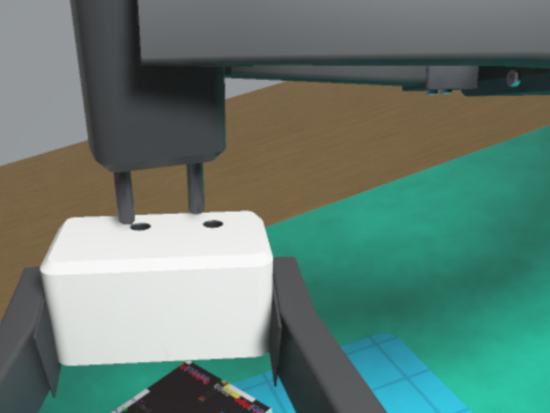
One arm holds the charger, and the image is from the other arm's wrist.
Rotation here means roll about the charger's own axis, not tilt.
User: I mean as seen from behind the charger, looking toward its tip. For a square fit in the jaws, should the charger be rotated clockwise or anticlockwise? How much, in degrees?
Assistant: Clockwise, 8°
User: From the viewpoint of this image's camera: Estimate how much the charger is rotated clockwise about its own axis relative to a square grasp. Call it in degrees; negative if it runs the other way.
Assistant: -8
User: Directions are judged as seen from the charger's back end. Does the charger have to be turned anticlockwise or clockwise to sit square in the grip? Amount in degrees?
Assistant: Clockwise, 8°
